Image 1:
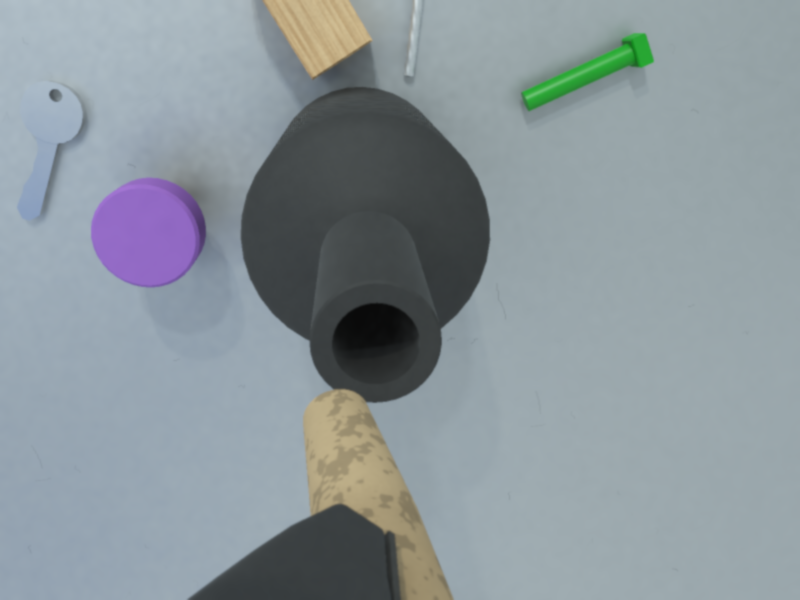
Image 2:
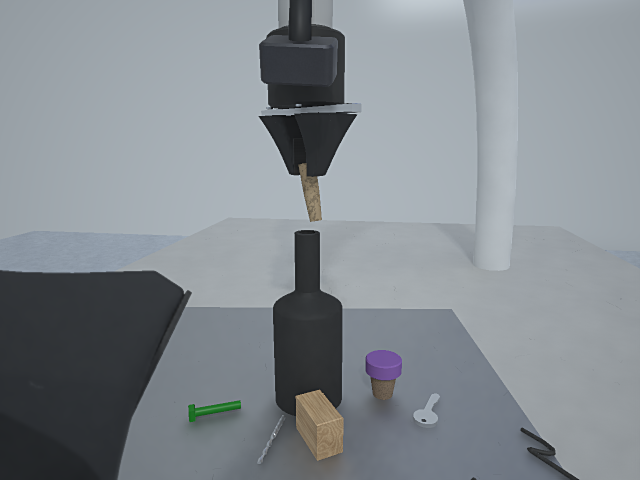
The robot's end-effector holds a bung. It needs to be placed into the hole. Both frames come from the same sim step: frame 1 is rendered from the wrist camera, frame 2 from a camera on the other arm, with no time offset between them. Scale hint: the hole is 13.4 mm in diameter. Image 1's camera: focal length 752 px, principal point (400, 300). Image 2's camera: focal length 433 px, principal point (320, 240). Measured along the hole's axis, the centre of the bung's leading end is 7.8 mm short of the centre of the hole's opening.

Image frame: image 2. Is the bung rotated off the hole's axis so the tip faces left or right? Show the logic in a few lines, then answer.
Tip at (315, 220)
30 mm back along its center line: (310, 183)
If it were straight, that would be at (315, 183)
The difference has a component of 5.7 px left
At about 1.26 px/mm, that's 5.7 / 1.26 = 4.5 mm
Its tail end leans asin(4.5 / 30) = 9° that way, so its tip points right
=> Right
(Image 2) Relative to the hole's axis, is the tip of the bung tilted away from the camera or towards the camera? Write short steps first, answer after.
If it were straight, the bung would be seen about 80° from end-on
It's seen about 87° from end-on
Its tail end leans 87 - 80 = 7° away from the camera, so its tip points towards the camera
=> Towards
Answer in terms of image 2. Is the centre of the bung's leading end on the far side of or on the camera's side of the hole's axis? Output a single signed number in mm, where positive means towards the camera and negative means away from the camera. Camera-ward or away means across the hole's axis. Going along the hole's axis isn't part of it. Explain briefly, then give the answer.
Image 2: tip at (315, 220), hole at (307, 232)
Image 1: tip at (336, 417), hole at (376, 344)
Let g be the gap along the axis, d the offset away from image 2's camera, and s the offset to the right in image 2
s ≈ 7.2 mm
In image 2 it looks 9.1 mm out along the axis: 0.98 g + 0.21 d = 9.1
In image 1 it looks 10.1 mm out along the axis: 0.39 g + 0.92 d + 0.06 s = 10.1
Solving: g = 7.7 mm, d = 7.2 mm
=> -7.2
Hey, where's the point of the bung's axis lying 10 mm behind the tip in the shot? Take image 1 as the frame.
(347, 460)
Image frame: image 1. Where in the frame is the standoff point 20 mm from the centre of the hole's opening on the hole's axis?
(381, 405)
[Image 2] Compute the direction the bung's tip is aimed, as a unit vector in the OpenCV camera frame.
[0.16, 0.98, 0.09]
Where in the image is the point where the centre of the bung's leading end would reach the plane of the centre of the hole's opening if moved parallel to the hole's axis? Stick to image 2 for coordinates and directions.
(316, 230)
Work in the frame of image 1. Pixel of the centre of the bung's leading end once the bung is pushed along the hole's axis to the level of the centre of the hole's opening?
(337, 393)
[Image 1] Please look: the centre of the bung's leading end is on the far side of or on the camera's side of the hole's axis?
Far side
